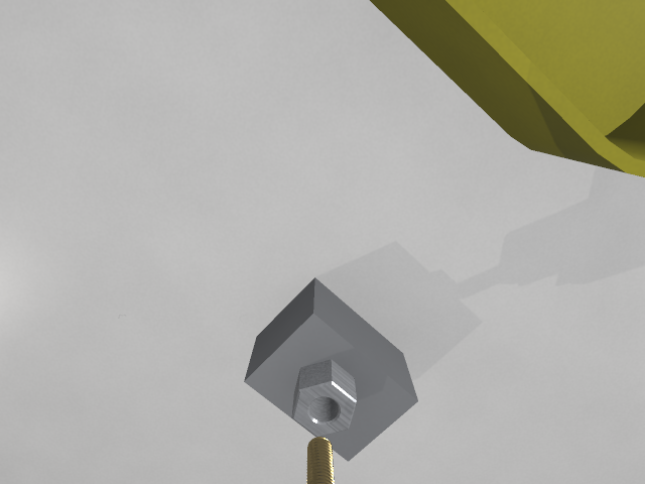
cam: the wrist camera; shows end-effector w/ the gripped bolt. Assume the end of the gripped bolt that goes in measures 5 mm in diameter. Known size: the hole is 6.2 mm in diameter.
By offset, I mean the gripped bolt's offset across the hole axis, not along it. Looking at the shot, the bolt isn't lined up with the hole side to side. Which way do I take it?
Right
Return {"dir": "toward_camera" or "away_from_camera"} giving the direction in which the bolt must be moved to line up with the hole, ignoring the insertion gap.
{"dir": "toward_camera"}
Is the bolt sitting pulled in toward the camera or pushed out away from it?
Pushed out away from the camera, 2.6 mm.
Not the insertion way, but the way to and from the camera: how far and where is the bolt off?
2.6 mm too far from the camera
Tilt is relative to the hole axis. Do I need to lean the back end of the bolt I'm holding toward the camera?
No.
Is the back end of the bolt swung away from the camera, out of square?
No
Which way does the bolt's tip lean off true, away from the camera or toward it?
Away
